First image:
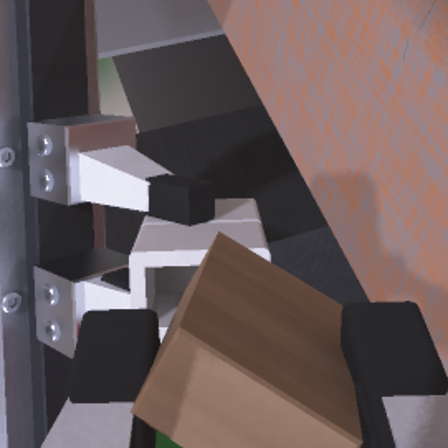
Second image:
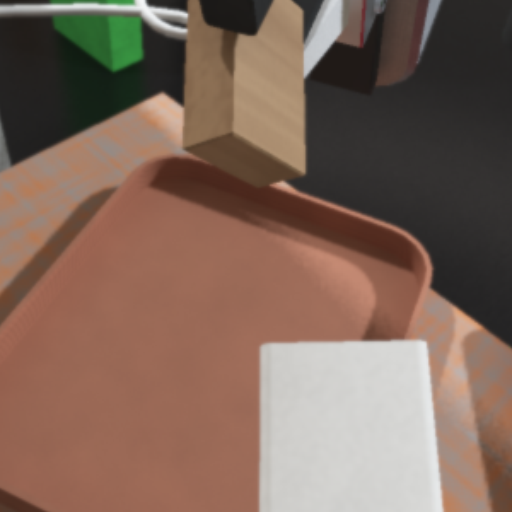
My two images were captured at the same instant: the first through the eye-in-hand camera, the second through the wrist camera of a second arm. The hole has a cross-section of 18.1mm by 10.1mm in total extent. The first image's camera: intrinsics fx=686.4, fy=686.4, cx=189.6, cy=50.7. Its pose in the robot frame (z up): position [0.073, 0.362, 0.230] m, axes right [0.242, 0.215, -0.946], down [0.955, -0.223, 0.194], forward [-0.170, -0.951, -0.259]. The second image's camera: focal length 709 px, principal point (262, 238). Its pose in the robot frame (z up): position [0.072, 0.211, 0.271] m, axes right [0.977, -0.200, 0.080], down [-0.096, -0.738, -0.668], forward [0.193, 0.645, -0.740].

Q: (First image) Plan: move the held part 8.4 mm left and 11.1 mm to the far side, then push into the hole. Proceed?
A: Not yet. Tilt the held part's tail end 7 deg right, pivoting on its tip. Turn it 32 deg counterclockwise, as seen from its tail end. Then make that move, and slide it straight in.

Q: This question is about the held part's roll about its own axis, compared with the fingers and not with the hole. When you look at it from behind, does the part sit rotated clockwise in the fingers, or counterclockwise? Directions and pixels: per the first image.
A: clockwise

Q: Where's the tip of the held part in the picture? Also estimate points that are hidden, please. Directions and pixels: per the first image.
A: (262, 296)

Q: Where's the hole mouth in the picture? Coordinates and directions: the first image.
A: (200, 296)

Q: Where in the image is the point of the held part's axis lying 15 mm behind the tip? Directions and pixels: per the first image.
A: (253, 355)

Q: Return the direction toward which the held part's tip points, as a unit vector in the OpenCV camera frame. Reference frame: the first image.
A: [0.16, -0.03, 0.99]

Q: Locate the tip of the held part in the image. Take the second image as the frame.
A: (246, 164)

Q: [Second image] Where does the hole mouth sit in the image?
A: (340, 373)

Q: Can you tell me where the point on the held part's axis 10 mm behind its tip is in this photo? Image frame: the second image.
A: (247, 98)

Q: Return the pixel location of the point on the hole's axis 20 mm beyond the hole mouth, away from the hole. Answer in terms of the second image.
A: (333, 204)

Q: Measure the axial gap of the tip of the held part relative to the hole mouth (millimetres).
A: 31.0

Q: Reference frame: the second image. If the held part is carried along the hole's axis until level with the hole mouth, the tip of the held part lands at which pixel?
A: (242, 393)

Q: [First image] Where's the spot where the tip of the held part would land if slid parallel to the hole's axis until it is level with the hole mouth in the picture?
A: (248, 226)
